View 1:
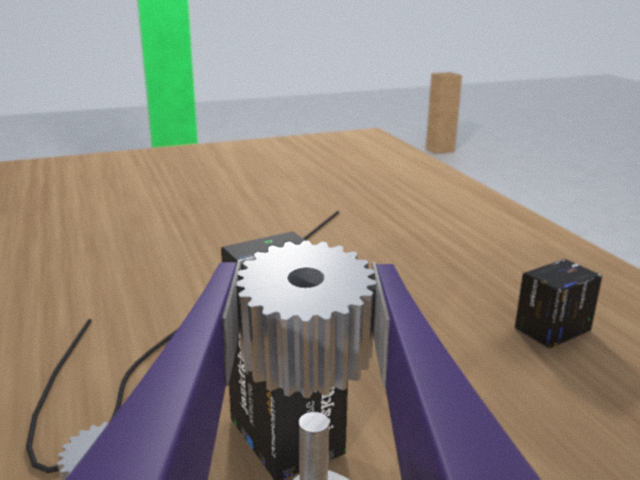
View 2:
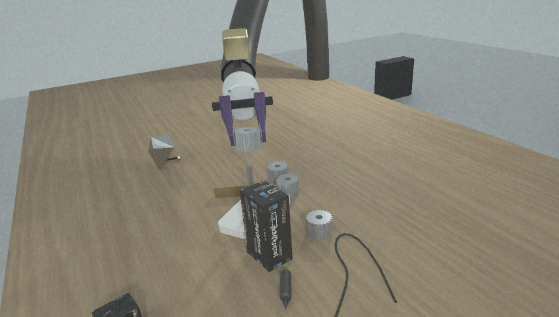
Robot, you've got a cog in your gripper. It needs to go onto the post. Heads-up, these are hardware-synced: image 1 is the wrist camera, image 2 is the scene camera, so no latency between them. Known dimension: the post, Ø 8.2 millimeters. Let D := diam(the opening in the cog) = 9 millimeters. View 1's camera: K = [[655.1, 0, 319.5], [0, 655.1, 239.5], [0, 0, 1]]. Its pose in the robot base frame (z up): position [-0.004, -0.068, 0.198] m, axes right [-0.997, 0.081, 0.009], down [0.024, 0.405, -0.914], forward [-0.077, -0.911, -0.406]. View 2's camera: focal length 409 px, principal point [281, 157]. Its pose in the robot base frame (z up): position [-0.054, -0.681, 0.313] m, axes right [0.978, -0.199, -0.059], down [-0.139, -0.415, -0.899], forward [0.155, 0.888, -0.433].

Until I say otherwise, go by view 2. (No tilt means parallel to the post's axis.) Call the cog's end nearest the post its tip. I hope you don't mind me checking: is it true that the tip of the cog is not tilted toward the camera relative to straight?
No

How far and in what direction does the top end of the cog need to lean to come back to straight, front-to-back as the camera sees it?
7° toward the camera

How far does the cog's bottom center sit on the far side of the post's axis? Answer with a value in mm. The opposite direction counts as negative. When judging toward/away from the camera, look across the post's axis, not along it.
1

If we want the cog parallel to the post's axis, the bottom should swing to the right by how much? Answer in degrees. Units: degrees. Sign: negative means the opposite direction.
1

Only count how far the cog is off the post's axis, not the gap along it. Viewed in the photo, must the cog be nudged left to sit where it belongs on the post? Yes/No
Yes

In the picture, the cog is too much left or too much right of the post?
Too much right
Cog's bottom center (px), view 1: [306, 350]
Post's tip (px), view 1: [314, 421]
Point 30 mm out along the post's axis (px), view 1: [314, 327]
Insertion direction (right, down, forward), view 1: [-0.01, 0.91, 0.41]
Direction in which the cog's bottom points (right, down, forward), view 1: [0.00, 0.86, 0.51]
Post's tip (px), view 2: [249, 165]
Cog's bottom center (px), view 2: [248, 147]
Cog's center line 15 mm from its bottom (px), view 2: [247, 136]
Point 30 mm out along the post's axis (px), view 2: [246, 143]
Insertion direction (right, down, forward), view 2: [0.06, 0.90, 0.43]
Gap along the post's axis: 24 mm
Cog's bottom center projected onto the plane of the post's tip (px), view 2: [250, 164]
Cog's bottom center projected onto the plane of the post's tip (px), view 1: [306, 424]

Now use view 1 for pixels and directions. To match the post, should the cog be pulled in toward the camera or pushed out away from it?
Pushed out

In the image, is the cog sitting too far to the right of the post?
No

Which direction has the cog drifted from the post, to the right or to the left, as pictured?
It has drifted to the left.
